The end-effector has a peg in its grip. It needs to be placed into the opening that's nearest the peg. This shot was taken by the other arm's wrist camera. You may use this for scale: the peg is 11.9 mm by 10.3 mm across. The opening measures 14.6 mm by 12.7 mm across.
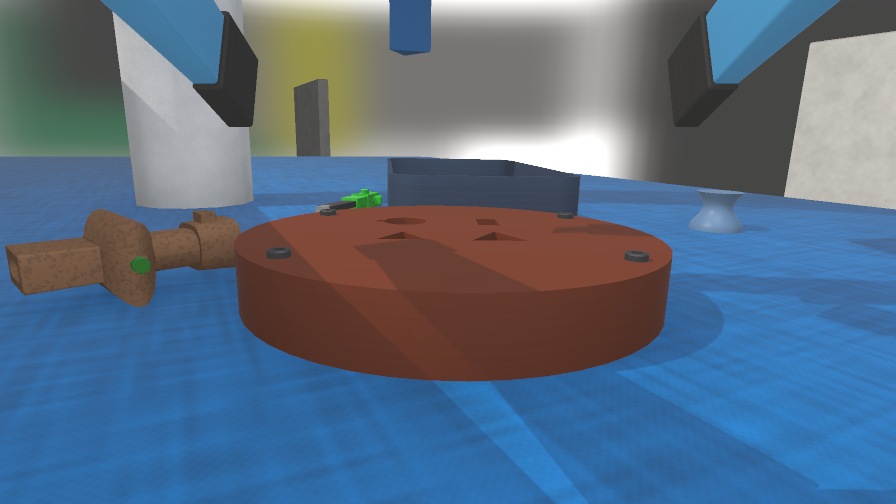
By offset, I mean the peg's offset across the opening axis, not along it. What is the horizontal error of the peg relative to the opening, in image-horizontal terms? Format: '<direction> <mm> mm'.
right 1.9 mm

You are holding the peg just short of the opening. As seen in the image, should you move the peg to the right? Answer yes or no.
No

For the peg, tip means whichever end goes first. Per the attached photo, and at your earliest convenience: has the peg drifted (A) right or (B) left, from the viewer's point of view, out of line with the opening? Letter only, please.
A
